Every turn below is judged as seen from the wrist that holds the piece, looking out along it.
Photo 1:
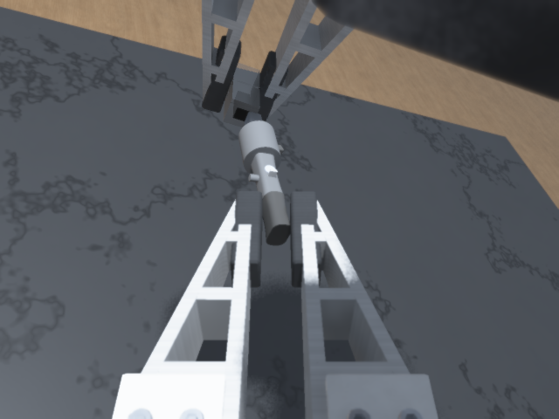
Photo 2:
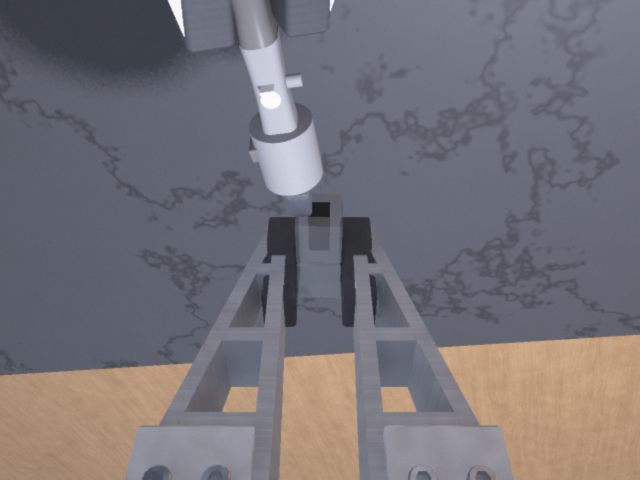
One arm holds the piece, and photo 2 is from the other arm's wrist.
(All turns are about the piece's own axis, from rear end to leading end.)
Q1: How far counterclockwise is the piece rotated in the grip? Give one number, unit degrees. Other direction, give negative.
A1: -20.6

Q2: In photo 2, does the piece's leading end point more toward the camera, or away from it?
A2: away

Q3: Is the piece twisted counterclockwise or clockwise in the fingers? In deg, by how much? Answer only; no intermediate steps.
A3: 20.6° clockwise
